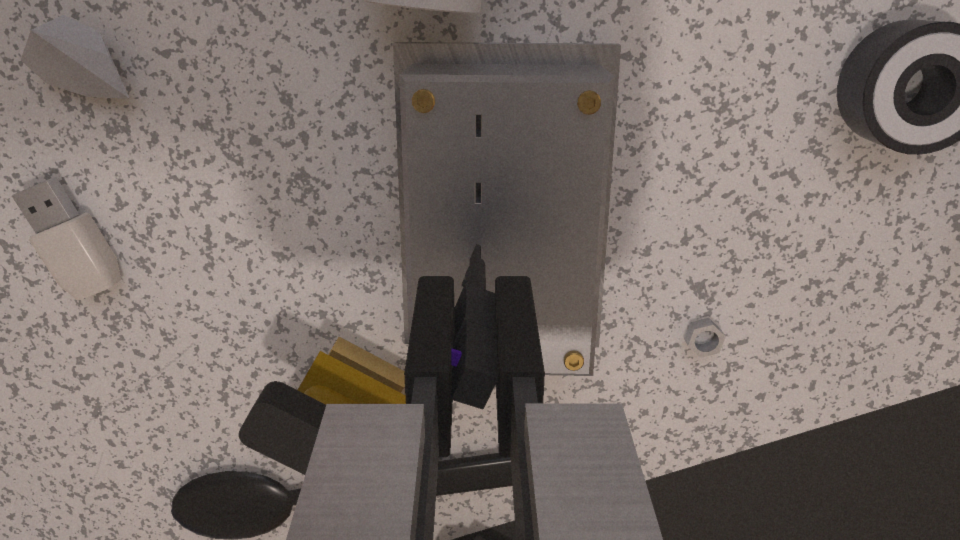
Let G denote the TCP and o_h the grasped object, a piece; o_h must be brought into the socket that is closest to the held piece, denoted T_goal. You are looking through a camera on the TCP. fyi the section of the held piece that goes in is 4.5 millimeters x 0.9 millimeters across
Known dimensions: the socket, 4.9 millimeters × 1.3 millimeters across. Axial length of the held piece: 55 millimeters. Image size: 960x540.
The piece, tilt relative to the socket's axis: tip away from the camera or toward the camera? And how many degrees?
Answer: Toward, 5°

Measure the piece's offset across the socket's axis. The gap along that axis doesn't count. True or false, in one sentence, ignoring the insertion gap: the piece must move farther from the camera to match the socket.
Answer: True, it must move farther from the camera.

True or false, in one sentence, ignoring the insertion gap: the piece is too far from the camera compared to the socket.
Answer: False, it is not too far from the camera.

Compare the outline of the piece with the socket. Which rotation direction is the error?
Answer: Clockwise

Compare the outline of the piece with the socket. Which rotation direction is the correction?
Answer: Counterclockwise

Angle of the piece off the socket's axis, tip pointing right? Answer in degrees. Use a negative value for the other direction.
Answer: -3

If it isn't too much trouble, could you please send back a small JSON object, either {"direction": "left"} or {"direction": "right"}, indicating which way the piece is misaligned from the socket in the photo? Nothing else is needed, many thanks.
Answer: {"direction": "left"}

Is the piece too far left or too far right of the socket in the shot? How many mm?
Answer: Left, 0.8 mm

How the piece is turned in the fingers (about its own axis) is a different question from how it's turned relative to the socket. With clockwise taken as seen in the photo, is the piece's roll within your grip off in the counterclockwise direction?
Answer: No
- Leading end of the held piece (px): (474, 251)
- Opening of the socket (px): (477, 255)
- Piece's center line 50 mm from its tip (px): (474, 371)
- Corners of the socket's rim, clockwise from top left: (475, 246), (480, 246), (480, 265), (475, 265)
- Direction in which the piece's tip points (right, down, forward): [-0.01, -0.45, 0.89]
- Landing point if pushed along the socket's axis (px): (474, 251)
